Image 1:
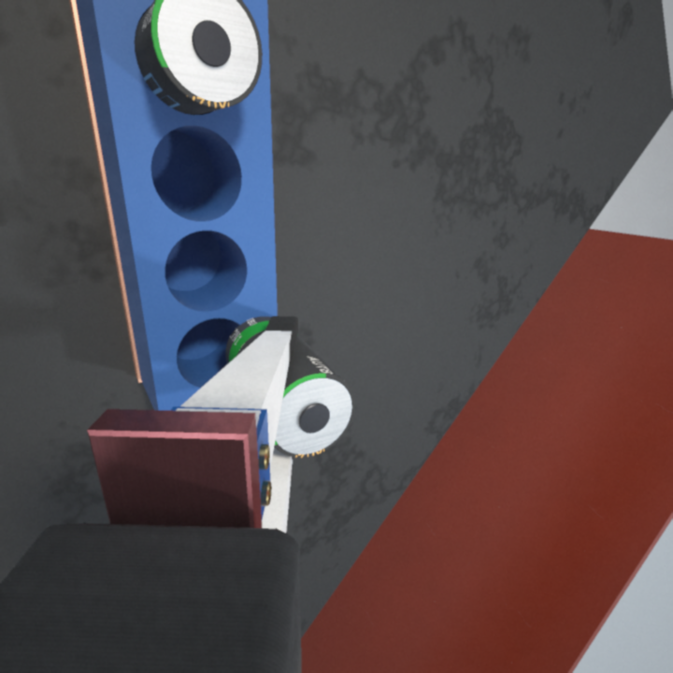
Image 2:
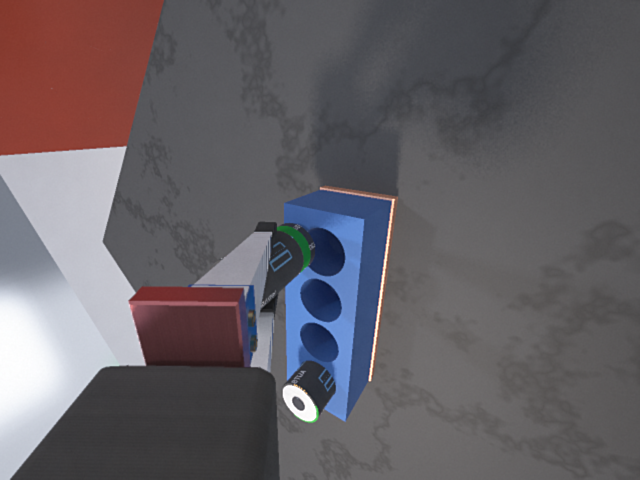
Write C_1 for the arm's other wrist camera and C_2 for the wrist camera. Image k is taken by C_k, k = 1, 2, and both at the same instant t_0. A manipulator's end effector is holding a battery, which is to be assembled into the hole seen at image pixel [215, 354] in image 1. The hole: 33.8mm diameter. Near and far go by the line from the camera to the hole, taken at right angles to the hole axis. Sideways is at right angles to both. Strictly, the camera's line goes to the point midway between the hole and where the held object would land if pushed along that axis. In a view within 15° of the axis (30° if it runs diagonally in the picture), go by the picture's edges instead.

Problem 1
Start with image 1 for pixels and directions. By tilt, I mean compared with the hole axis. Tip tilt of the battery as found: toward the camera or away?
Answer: As found, the tip is tilted 3° away from the camera.
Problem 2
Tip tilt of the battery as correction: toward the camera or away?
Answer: As correction, the tip should be tilted 3° toward the camera.
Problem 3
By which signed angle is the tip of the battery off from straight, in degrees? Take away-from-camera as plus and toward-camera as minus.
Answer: +3°
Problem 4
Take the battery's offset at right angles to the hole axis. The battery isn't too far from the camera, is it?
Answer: Yes, it is.
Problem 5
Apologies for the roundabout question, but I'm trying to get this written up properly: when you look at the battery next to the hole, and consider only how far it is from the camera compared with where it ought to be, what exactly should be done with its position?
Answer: Move it closer to the camera
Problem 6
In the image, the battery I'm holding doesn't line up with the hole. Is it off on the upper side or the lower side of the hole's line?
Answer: upper
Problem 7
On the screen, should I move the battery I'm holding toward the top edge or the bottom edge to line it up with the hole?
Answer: bottom
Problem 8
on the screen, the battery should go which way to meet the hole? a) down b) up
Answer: a
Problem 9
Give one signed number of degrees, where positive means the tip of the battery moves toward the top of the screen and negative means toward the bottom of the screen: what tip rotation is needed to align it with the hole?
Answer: -5
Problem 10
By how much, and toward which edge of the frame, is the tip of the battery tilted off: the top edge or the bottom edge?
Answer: 5° toward the top edge
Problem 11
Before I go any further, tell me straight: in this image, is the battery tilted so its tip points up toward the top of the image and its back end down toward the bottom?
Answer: Yes
